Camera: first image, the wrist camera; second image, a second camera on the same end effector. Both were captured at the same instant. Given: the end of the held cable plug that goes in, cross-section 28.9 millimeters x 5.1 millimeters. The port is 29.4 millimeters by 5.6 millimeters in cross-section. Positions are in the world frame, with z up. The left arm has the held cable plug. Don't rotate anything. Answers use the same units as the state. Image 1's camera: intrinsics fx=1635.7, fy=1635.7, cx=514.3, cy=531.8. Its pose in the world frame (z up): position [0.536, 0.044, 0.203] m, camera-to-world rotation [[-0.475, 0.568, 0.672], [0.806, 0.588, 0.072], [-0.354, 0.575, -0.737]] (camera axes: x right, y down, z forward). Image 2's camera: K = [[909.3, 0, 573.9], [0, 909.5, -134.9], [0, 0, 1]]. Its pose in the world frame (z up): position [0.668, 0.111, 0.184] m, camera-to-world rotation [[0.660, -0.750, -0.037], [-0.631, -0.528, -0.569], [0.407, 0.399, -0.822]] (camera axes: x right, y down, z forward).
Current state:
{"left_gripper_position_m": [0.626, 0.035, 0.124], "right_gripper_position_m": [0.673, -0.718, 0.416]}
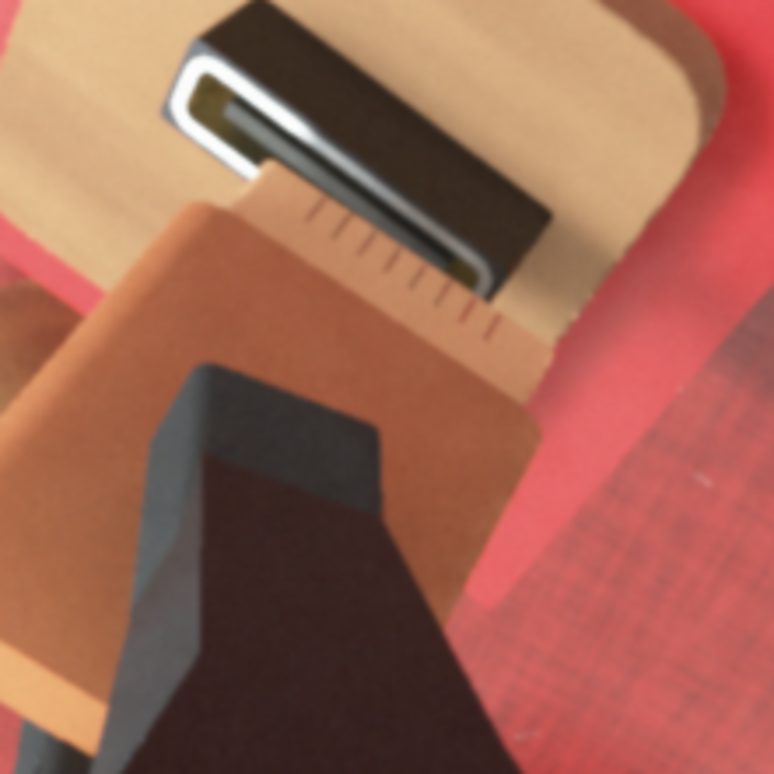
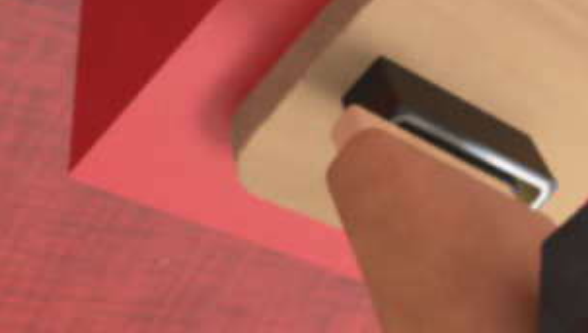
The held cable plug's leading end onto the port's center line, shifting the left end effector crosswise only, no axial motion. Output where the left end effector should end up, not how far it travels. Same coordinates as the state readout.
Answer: [0.626, 0.026, 0.124]

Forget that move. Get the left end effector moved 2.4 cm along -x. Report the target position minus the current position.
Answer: [-0.024, 0.000, 0.000]
